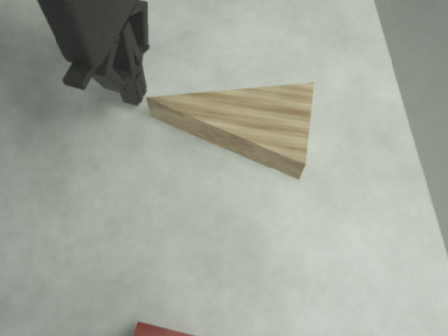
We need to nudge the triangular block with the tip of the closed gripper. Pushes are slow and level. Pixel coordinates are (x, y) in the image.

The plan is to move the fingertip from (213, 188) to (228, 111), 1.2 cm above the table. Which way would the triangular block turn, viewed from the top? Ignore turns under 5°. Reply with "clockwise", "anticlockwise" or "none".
clockwise

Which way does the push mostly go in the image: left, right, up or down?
up
